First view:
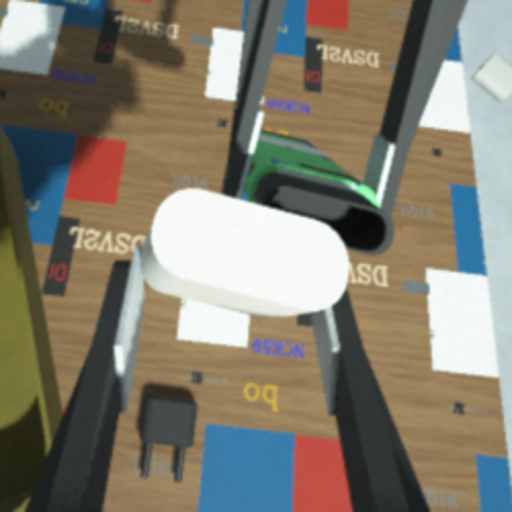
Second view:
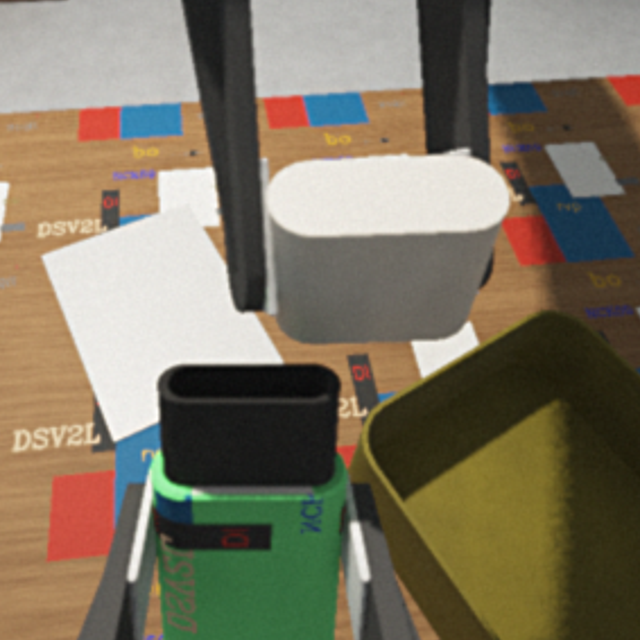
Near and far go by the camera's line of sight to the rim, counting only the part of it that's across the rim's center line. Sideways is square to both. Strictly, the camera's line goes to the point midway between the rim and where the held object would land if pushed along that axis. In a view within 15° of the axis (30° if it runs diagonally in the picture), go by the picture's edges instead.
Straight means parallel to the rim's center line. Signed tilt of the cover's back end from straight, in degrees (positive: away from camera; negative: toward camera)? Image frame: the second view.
-26.2°
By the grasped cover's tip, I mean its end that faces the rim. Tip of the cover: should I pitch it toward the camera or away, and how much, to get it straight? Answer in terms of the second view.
Toward, 26.2°
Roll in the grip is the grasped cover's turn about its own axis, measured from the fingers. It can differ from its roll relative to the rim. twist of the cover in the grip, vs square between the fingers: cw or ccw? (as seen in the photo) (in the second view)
cw
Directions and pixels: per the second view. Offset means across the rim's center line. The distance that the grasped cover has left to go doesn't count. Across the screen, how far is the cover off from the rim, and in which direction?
19 mm to the right
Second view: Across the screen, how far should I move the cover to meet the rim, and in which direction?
19 mm to the left
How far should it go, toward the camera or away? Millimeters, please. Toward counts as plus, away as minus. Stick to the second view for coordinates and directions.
+16 mm
